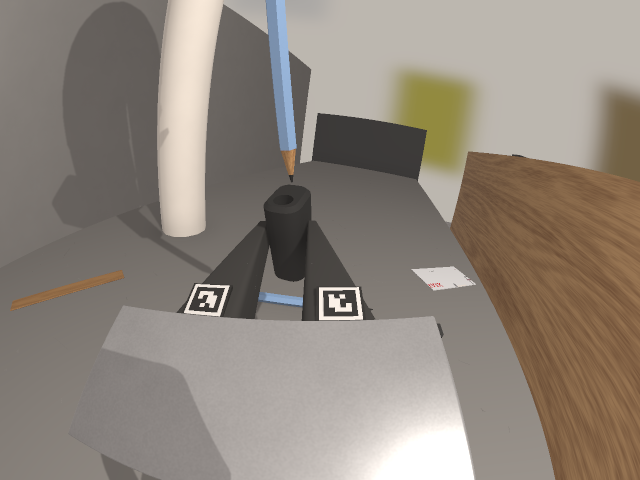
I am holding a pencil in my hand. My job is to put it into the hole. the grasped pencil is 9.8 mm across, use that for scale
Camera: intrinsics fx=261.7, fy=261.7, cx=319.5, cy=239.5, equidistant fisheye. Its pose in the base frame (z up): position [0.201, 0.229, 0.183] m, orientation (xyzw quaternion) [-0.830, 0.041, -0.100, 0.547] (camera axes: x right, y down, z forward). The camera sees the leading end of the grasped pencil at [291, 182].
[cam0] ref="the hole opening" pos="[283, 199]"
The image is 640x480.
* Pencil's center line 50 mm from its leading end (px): [282, 92]
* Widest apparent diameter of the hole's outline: 20 px
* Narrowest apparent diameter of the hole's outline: 10 px
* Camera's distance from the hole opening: 13.5 cm
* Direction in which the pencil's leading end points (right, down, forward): [0.05, 0.78, 0.62]
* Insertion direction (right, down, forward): [0.01, 0.78, 0.63]
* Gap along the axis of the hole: 1.9 mm
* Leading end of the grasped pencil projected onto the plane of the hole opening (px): [292, 185]
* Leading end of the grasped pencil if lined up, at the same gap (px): [282, 196]
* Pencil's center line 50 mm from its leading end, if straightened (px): [286, 92]
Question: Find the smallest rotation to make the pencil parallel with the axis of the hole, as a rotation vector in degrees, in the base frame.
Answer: [1, 2, 1]
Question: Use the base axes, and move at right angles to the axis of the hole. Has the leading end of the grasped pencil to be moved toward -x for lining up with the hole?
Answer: Yes
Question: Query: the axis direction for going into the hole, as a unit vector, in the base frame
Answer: [0.17, 0.26, -0.95]
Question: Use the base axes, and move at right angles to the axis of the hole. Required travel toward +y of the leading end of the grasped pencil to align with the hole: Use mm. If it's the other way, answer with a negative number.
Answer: -14.9
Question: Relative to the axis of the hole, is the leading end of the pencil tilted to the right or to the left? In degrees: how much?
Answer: Right, 2°
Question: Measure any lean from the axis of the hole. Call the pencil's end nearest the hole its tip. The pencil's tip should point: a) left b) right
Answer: a
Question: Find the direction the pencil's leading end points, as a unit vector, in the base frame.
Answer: [0.21, 0.23, -0.95]
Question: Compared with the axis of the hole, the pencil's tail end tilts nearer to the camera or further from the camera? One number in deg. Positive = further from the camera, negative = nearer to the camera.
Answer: 1
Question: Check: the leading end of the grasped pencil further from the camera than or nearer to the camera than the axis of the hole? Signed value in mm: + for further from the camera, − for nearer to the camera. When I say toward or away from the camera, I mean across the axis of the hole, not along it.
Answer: 15.6
